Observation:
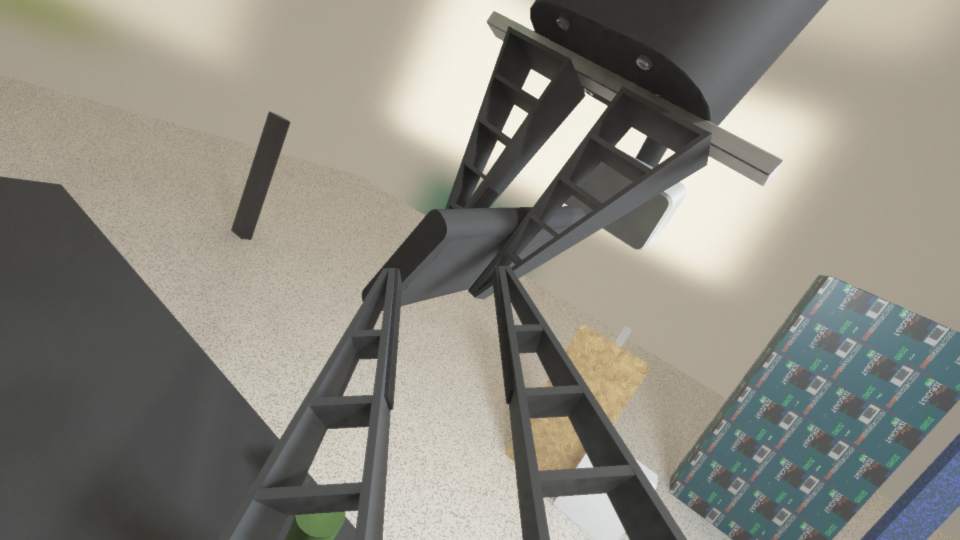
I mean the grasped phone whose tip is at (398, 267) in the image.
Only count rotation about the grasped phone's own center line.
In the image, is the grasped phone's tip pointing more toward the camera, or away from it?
toward

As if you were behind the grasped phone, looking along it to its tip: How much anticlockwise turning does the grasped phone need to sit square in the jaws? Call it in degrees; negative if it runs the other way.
-19

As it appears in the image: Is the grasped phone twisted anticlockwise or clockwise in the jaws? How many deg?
19° clockwise

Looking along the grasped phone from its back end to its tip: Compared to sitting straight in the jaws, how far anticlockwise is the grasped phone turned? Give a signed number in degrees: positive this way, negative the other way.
19
